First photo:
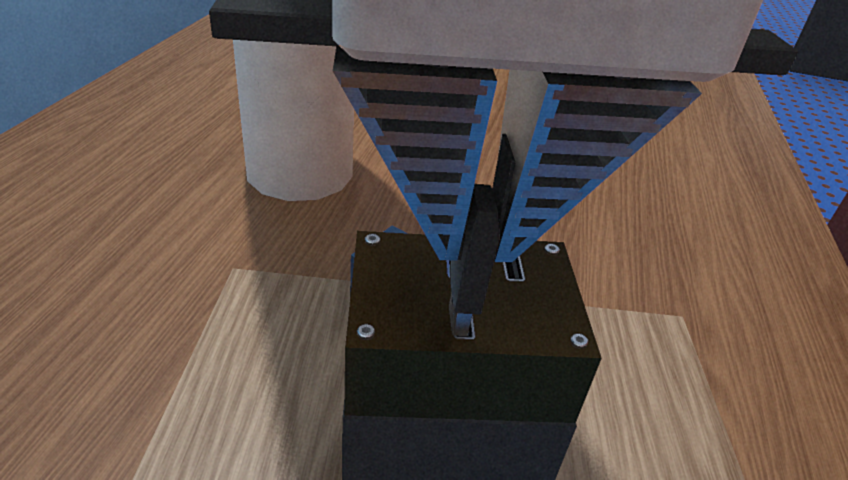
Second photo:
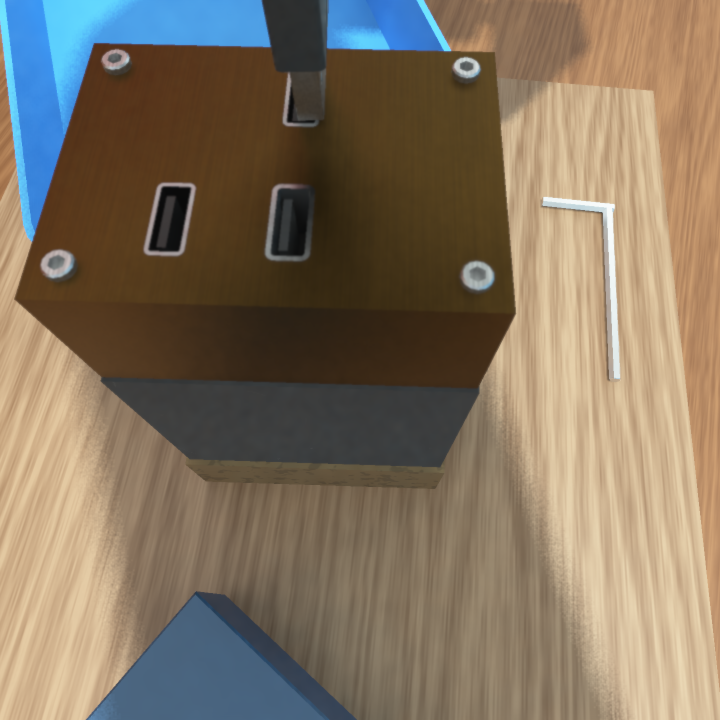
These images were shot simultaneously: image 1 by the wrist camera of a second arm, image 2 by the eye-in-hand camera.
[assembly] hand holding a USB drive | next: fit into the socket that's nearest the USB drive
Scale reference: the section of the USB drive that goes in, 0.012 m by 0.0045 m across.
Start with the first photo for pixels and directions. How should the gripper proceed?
Shift the USB drive 1 mm right. Then slide it straight in.
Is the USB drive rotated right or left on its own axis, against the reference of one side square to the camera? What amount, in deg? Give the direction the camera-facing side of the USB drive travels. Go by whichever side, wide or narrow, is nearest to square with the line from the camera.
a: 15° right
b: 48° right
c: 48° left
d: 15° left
a
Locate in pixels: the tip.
[457, 321]
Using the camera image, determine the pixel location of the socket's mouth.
[462, 321]
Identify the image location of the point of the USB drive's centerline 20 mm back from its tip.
[468, 270]
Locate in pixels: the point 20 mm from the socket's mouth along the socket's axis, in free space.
[472, 270]
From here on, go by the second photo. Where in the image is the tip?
[312, 95]
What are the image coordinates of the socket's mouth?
[303, 96]
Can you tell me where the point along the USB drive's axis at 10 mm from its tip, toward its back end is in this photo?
[305, 43]
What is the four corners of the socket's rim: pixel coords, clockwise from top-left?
[292, 70], [319, 71], [315, 124], [286, 123]
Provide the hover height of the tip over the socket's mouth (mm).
0
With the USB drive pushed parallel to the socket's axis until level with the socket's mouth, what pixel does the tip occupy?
[312, 96]
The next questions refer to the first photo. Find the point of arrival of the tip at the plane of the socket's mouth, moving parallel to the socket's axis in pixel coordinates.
[457, 321]
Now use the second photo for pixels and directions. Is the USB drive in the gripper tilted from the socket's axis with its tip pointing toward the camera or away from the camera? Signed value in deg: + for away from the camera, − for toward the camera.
-1
